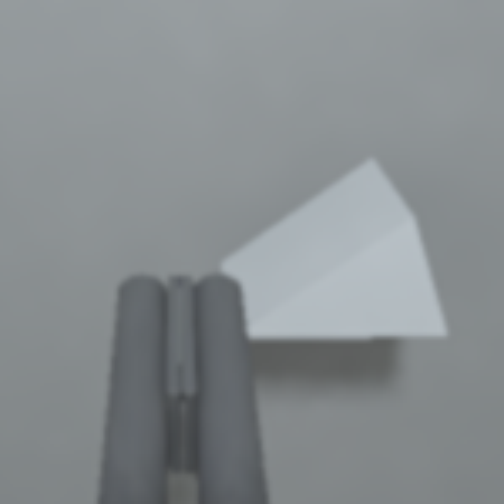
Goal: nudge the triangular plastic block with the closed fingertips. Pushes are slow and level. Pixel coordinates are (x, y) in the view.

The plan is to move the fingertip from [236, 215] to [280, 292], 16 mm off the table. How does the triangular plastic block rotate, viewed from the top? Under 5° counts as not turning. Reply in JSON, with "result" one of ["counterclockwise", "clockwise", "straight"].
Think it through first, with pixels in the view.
In the view, it goes mostly down.
The center of mass is at [345, 260]. Projected to the push's height, it's at [342, 253].
The push's line passes left of the center of mass.
Pushing down, left of the center of mass, turns it counterclockwise.
Answer: {"result": "counterclockwise"}
